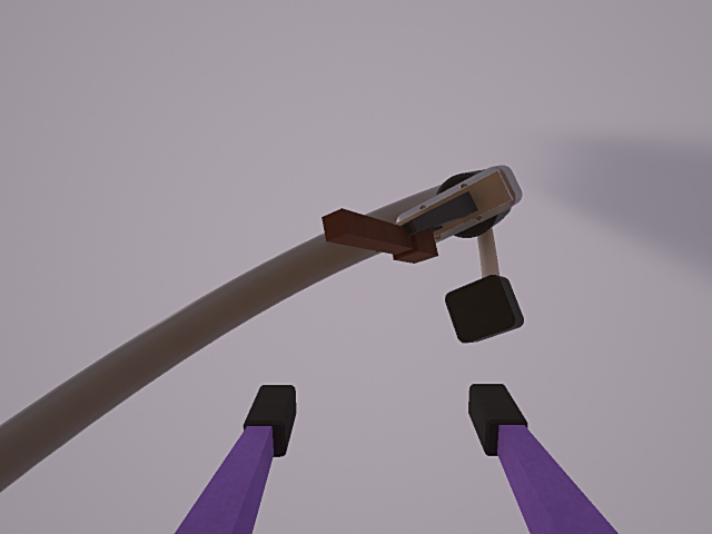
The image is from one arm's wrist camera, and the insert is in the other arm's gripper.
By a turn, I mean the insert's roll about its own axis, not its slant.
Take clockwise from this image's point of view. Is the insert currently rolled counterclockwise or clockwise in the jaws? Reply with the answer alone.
Clockwise

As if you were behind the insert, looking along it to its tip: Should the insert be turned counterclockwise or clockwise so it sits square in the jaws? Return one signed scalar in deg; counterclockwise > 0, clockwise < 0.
-6

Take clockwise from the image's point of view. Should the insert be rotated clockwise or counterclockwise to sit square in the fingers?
Counterclockwise

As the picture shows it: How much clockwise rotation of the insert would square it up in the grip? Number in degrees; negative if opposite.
-6
